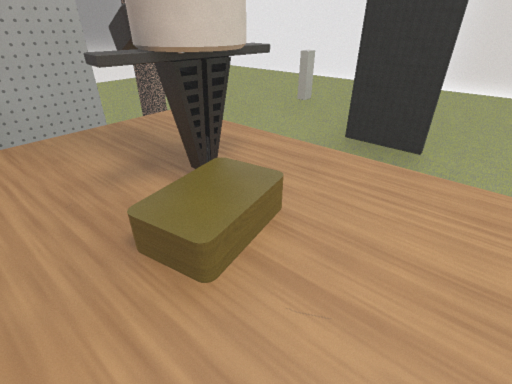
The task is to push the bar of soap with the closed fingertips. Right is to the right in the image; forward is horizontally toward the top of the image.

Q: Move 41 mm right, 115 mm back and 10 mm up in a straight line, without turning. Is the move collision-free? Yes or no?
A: No
